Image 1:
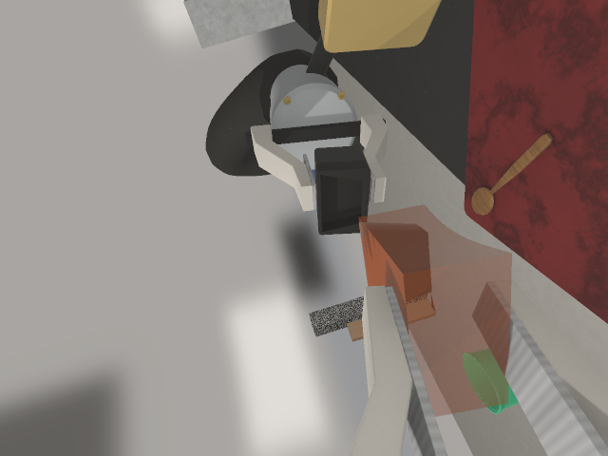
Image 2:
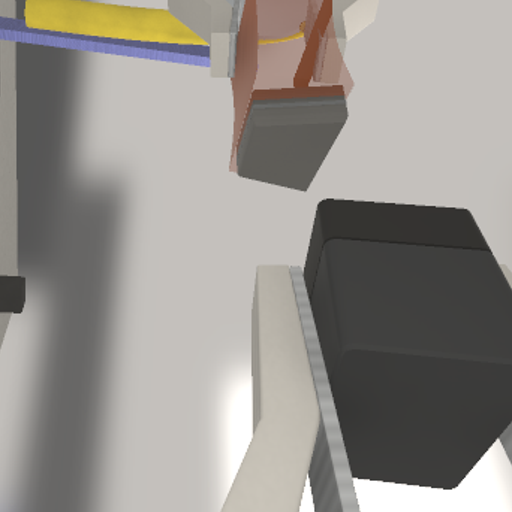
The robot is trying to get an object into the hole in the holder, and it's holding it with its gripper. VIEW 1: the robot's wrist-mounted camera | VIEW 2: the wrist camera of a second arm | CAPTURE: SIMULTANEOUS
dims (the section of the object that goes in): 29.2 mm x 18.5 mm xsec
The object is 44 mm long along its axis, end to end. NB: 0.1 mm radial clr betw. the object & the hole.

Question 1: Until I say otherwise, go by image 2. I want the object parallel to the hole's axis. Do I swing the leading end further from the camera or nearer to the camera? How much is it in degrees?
Nearer, 19°
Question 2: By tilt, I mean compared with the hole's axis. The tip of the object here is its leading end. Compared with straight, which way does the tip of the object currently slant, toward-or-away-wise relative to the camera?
Away from the camera
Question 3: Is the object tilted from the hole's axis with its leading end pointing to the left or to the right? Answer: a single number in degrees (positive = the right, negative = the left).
-2
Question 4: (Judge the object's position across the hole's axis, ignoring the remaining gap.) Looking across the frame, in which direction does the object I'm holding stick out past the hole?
To the left.
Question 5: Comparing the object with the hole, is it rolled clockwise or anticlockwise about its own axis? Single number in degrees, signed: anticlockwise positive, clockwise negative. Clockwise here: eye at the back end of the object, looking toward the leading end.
7
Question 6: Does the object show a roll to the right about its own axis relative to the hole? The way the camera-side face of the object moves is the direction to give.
Yes
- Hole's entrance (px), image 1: [342, 204]
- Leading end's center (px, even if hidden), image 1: [390, 256]
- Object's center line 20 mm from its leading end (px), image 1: [413, 285]
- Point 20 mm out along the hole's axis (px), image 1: [348, 233]
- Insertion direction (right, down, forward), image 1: [-0.01, -0.59, 0.81]
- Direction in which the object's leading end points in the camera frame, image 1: [-0.05, -0.30, 0.95]
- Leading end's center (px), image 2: [285, 157]
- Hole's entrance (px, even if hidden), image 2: [370, 277]
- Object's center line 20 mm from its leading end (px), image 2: [280, 91]
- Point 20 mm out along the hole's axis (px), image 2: [351, 198]
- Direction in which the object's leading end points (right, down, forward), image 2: [-0.05, 0.81, -0.58]
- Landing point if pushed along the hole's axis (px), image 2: [294, 271]
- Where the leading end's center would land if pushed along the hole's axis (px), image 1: [371, 203]
